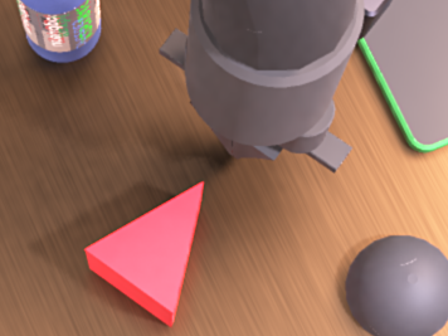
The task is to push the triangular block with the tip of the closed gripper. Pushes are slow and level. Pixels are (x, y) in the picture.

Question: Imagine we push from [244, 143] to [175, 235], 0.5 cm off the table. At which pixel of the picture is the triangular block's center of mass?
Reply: [153, 257]

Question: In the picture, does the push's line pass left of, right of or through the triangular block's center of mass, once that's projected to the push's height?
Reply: Through it

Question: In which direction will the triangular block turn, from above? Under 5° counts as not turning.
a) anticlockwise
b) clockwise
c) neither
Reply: c
